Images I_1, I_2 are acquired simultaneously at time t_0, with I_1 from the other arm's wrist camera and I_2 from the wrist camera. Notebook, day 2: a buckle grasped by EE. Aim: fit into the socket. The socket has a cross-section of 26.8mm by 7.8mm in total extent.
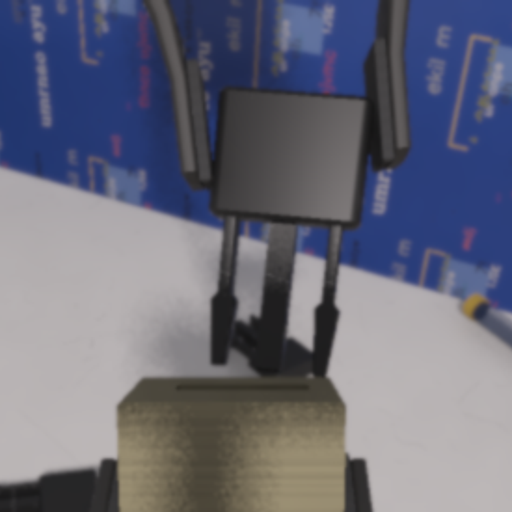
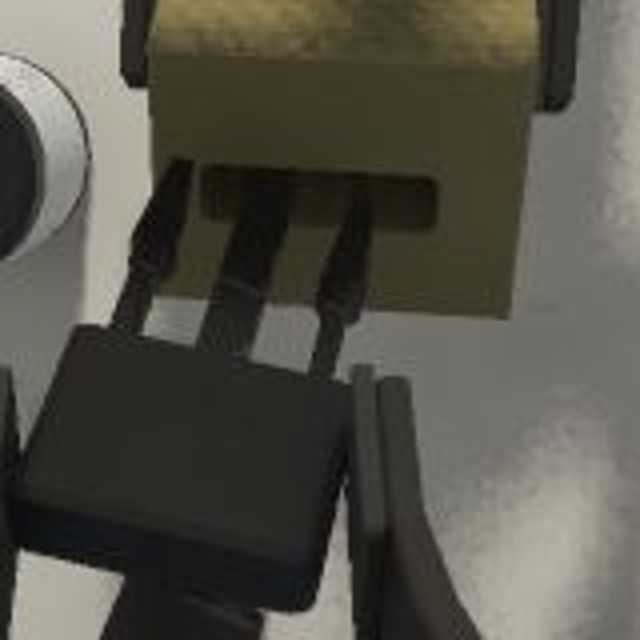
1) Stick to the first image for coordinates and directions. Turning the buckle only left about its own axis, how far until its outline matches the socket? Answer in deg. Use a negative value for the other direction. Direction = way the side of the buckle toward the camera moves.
-7

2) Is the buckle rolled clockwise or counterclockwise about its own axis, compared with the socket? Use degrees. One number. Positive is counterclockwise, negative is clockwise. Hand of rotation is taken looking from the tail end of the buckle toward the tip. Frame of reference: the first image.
-7

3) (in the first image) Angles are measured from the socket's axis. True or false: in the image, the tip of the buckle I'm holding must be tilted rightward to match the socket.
True

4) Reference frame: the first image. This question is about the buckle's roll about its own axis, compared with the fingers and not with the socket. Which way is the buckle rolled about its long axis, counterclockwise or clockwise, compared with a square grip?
clockwise

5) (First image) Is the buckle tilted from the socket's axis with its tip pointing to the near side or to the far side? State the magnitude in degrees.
near side, 4°

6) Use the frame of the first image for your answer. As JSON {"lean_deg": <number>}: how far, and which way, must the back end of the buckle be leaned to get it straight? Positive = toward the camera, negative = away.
{"lean_deg": 4}

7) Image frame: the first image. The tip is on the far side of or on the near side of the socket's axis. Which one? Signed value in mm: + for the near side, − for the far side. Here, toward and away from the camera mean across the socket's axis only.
+2.0

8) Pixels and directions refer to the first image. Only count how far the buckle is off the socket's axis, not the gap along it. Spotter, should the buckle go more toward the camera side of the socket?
No

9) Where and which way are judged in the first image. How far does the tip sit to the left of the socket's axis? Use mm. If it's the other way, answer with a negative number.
-5.1

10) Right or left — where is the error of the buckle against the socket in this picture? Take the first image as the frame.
Right

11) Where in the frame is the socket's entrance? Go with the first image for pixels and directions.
(243, 387)

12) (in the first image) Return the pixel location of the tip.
(269, 370)

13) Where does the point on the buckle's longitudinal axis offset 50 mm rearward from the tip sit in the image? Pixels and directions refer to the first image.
(296, 106)

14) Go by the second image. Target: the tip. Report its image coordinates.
(269, 200)

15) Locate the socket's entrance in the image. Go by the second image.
(318, 199)

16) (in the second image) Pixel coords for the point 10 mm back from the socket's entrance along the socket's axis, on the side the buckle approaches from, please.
(312, 252)

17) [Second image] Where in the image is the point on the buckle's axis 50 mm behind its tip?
(163, 541)

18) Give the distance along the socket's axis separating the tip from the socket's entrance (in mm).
3.6 mm

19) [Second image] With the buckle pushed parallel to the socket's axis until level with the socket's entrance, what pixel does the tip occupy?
(272, 181)

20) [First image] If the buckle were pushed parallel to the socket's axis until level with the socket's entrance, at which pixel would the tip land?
(269, 388)

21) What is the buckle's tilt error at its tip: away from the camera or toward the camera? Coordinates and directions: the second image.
The tip is off by 4° toward the camera.

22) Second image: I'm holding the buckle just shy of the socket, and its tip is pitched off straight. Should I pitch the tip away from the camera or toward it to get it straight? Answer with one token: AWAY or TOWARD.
AWAY

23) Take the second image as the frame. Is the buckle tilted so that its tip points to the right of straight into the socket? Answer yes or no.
yes

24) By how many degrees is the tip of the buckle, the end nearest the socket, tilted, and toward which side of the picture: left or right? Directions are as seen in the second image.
5° to the right
